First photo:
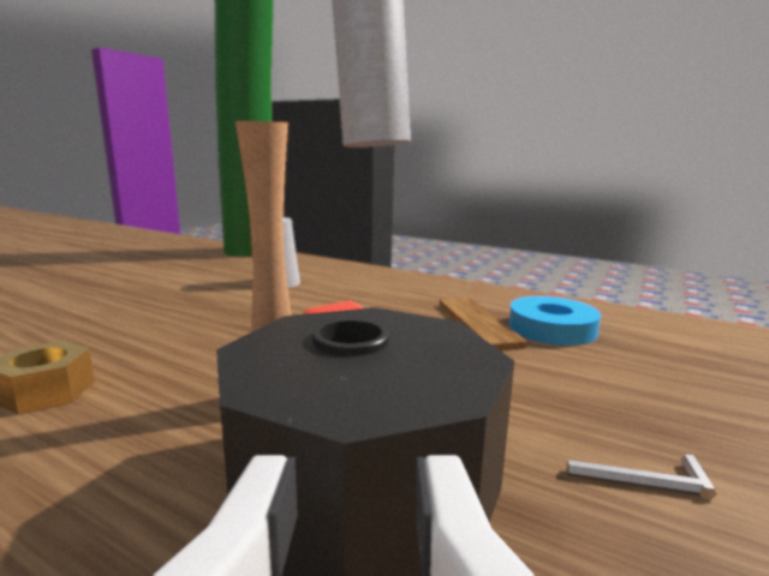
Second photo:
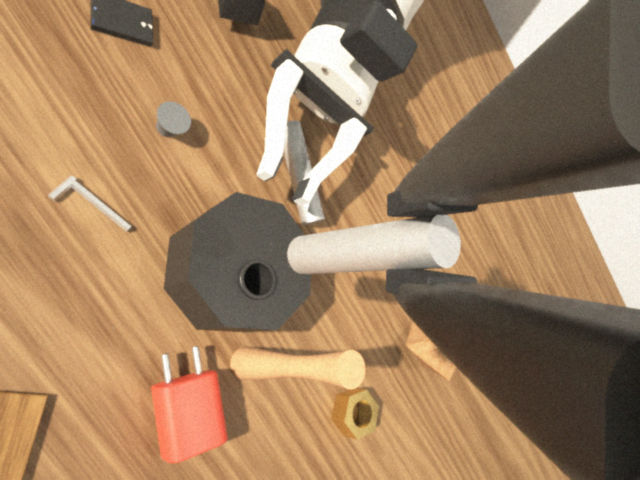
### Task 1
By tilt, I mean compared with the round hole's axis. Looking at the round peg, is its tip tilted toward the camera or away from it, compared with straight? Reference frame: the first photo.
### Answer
toward

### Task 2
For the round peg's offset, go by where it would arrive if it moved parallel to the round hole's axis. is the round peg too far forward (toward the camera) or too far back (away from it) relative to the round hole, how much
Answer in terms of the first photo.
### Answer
too far forward, 1.8 mm

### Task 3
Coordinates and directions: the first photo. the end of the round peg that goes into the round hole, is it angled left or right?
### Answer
right

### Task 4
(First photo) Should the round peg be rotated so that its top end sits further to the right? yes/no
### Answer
yes

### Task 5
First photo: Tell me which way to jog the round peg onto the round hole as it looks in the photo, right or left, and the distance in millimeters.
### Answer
Left, 7.6 millimeters
